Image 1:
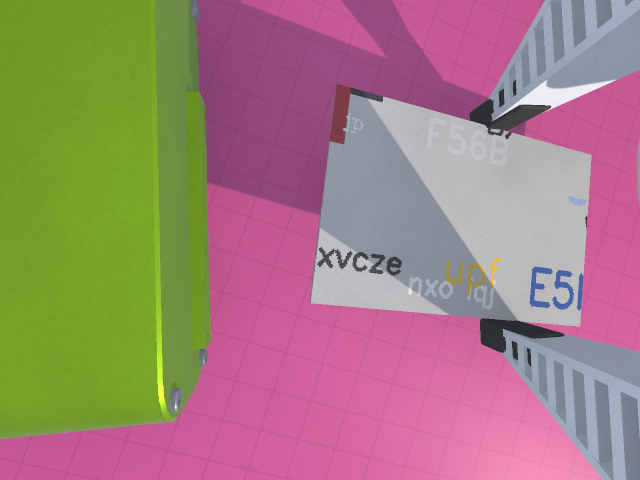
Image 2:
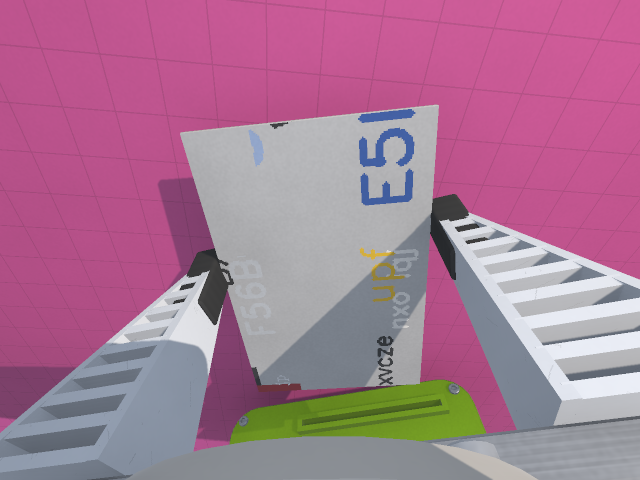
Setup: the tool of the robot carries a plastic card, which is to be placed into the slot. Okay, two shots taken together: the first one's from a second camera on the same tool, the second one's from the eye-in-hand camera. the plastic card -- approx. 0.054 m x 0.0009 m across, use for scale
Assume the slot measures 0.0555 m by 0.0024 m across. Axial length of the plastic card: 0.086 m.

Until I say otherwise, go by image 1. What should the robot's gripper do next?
Swing the plastic card's rear end 10° toward the top of the picture and 6° nearer to the camera, pivoting on its tip. Shift the plastic card 7 mm toward the bottom of the picture and 3 mm further from the camera. Then guide it straight in.
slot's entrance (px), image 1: (205, 220)
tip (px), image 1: (323, 191)
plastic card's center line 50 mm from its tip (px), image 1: (491, 222)
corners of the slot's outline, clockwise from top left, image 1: (201, 104), (203, 108), (209, 335), (207, 337)
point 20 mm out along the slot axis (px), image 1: (288, 219)
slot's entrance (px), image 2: (369, 412)
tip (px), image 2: (337, 387)
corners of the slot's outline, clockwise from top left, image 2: (302, 419), (440, 399), (442, 405), (302, 425)
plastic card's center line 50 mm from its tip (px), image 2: (323, 263)
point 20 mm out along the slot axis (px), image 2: (359, 386)
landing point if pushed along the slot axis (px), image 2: (354, 424)
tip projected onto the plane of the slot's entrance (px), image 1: (201, 191)

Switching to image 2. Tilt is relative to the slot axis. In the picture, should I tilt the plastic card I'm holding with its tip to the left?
No
